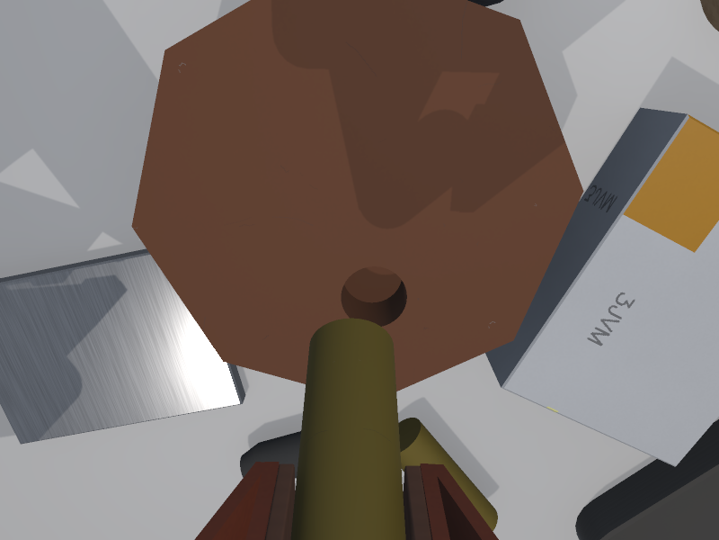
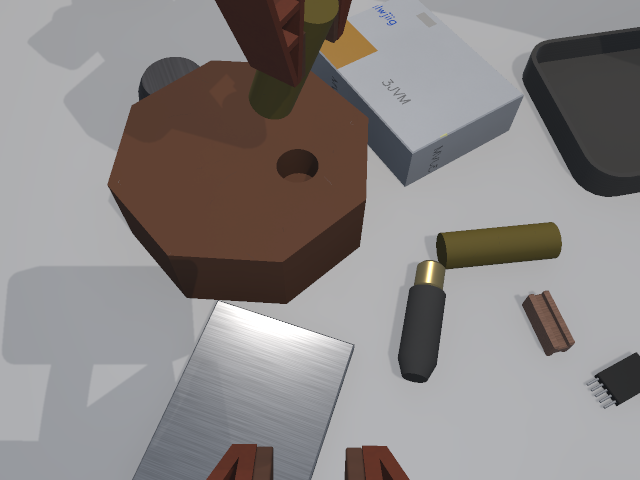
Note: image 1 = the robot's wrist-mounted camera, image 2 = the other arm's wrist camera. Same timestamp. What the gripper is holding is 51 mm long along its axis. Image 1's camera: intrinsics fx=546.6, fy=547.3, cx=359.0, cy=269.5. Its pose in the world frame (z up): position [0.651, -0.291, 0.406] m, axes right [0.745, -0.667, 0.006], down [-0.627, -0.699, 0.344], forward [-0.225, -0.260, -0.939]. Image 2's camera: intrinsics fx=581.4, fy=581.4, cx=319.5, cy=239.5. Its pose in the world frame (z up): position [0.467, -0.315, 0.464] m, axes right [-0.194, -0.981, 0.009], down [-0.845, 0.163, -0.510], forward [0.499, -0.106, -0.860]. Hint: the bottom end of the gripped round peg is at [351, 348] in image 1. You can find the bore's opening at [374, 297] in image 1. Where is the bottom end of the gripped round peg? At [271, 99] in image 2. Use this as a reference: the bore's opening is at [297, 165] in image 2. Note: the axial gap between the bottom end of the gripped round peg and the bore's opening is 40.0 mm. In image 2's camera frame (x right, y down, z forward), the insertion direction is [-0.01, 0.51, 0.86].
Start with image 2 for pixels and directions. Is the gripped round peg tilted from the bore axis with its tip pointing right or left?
Left
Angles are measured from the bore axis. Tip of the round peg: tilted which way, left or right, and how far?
16° to the left
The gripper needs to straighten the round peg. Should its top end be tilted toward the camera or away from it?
away
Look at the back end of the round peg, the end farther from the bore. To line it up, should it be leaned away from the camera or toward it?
Away
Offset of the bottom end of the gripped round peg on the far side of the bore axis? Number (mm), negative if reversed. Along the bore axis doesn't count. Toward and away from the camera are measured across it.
-1.0
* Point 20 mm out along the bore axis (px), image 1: [376, 331]
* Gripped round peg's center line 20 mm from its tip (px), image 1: [350, 438]
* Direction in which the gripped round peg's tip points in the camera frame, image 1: [0.00, -0.64, 0.77]
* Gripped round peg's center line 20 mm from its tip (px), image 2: [284, 65]
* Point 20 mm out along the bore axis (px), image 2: [296, 133]
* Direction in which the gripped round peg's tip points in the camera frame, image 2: [-0.29, 0.33, 0.90]
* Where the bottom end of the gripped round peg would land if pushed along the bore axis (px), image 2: [277, 168]
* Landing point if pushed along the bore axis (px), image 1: [352, 275]
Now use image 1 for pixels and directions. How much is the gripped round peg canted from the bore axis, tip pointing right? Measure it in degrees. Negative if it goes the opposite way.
+1
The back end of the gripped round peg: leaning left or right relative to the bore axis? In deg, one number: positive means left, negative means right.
+1
